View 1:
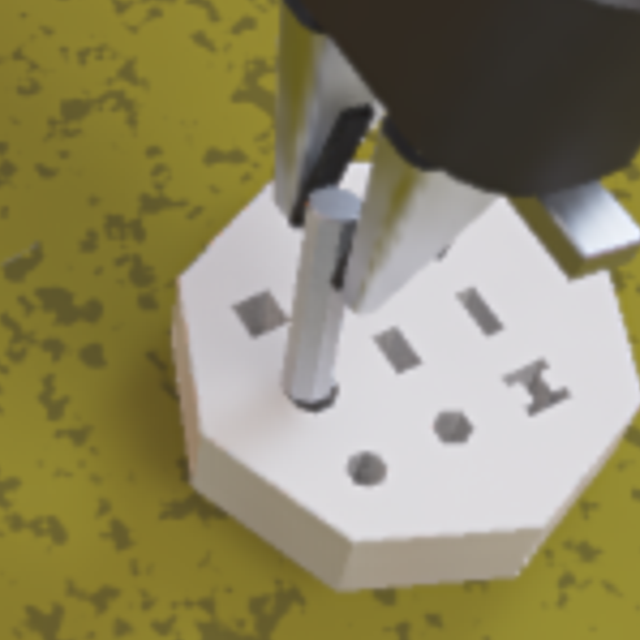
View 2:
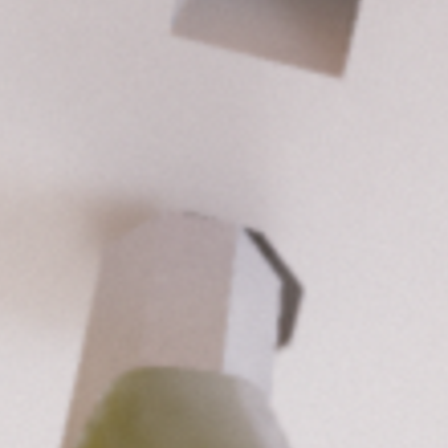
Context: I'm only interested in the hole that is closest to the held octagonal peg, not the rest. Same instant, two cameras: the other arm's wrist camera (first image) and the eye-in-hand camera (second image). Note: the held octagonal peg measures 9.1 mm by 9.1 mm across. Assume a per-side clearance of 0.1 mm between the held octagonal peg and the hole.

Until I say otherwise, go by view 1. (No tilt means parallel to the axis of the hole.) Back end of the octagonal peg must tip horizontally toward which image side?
Right
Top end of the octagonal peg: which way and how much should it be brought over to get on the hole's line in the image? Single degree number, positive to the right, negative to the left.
4°
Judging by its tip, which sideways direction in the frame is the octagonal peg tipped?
Right
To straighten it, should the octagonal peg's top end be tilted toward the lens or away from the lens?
Toward the lens, 16 degrees.
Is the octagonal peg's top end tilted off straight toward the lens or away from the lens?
Away from the lens, 16 degrees.
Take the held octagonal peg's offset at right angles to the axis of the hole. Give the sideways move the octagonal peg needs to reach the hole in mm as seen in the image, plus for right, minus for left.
+1 mm
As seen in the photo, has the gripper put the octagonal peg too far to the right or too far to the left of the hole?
It has put it too far to the left.
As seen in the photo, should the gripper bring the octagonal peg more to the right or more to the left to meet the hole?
It should bring it more to the right.
